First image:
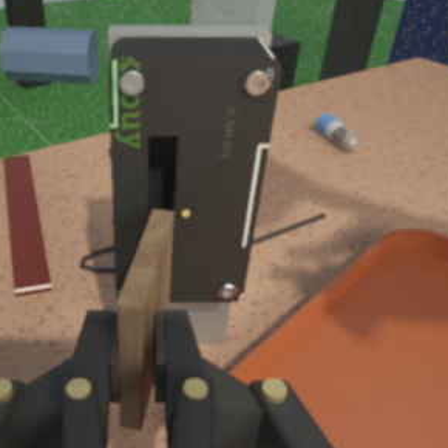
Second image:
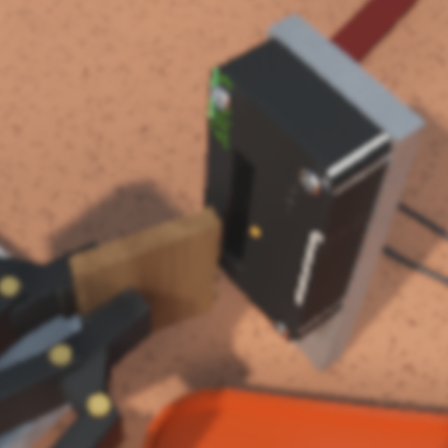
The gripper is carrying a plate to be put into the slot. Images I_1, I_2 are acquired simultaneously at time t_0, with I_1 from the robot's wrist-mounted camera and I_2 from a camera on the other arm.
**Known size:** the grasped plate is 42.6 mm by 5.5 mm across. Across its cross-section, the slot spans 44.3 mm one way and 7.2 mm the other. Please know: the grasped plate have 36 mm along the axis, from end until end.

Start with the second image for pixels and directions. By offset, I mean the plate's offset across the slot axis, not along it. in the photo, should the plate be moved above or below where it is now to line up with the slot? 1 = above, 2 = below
1
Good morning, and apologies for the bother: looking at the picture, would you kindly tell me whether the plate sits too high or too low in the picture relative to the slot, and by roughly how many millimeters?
Too low, by 6.9 mm
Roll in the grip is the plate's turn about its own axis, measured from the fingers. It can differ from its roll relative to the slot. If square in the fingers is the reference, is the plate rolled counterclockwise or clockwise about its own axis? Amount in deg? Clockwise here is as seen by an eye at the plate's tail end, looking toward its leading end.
Clockwise, 0.3 deg
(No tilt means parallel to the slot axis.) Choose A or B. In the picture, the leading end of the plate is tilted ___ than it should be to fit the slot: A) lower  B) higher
A
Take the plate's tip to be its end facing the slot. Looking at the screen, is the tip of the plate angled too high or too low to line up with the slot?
Too low
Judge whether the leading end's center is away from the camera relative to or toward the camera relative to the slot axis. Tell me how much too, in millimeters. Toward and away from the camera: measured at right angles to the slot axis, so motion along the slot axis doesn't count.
Away, 14.1 mm
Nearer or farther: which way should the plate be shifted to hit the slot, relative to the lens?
Nearer
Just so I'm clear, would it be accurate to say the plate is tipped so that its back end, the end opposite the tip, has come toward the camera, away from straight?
No
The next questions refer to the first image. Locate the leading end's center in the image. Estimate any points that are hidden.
[160, 274]
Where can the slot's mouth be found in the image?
[160, 212]
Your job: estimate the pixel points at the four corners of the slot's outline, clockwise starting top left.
[148, 137], [177, 137], [170, 275], [146, 275]
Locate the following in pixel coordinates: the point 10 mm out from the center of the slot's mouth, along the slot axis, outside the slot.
[162, 234]
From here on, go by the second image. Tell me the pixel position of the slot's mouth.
[237, 212]
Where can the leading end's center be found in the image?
[212, 261]
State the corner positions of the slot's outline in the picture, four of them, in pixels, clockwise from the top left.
[233, 146], [253, 166], [241, 269], [224, 250]
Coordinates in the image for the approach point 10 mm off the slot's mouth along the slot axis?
[205, 233]
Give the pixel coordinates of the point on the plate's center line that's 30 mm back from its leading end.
[102, 303]
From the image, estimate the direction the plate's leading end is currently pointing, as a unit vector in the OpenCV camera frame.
[0.90, -0.32, 0.29]
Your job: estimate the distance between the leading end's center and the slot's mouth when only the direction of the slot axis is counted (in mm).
7.2 mm
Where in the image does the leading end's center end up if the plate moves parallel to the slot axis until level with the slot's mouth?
[234, 247]
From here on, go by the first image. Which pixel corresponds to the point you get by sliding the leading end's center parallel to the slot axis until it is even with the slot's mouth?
[160, 258]
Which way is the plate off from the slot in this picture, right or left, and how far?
Left, 1.0 mm
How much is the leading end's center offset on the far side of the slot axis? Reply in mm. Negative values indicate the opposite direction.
+15.6
